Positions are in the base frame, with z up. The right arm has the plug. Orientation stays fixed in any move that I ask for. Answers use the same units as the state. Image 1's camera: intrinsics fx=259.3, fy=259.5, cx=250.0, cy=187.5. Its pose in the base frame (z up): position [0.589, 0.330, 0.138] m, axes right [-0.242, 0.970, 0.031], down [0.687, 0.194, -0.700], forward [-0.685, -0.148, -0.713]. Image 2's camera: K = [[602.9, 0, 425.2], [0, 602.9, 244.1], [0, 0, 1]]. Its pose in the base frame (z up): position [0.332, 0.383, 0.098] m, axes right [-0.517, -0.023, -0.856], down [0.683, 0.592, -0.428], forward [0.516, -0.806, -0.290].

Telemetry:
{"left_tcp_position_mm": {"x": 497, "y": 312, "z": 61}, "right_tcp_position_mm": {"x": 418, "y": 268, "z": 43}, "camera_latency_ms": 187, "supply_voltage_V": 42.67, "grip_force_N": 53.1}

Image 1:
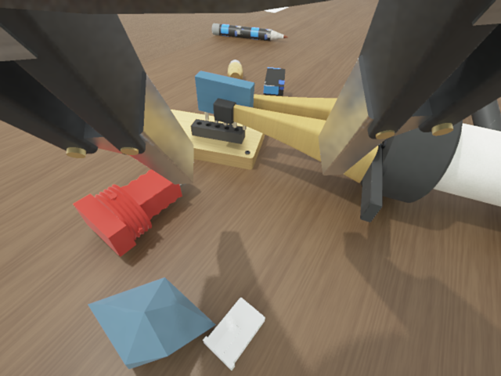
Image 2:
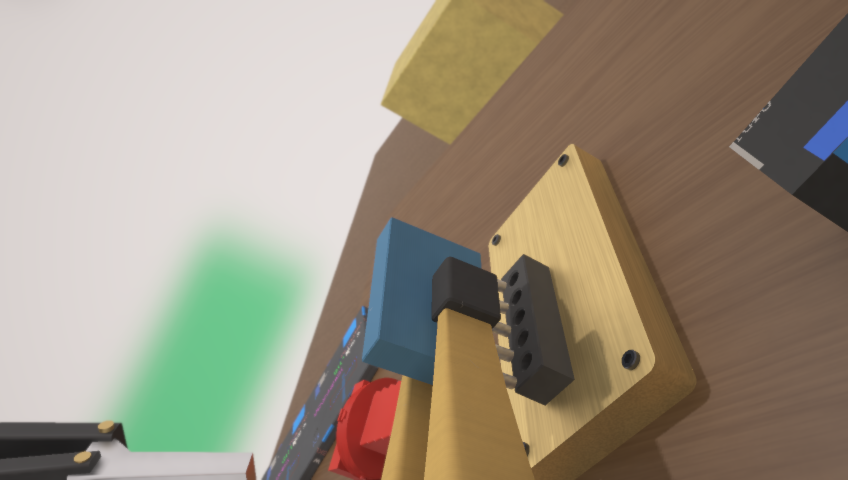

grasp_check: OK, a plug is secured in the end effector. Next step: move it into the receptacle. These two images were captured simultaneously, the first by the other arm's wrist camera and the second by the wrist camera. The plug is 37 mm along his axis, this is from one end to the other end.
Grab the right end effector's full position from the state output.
{"x": 418, "y": 268, "z": 43}
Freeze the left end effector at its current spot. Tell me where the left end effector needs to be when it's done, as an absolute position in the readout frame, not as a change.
{"x": 497, "y": 312, "z": 61}
